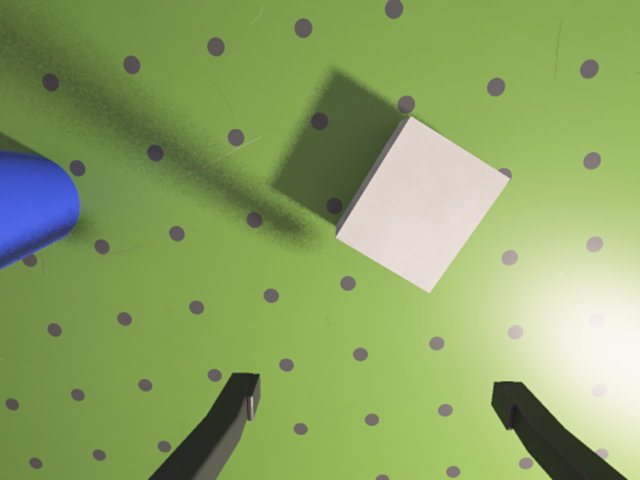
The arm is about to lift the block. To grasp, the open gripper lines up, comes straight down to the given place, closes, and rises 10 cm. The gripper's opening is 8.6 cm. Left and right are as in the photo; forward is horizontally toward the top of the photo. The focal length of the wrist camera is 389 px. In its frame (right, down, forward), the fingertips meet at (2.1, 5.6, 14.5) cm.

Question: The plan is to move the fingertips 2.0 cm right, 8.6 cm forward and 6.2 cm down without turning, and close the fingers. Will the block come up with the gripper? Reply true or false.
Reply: false

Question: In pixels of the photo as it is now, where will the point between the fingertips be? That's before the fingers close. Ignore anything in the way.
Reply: (409, 151)

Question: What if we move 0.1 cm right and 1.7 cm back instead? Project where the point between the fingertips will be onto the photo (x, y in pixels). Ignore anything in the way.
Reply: (376, 428)

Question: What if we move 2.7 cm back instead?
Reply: (372, 451)
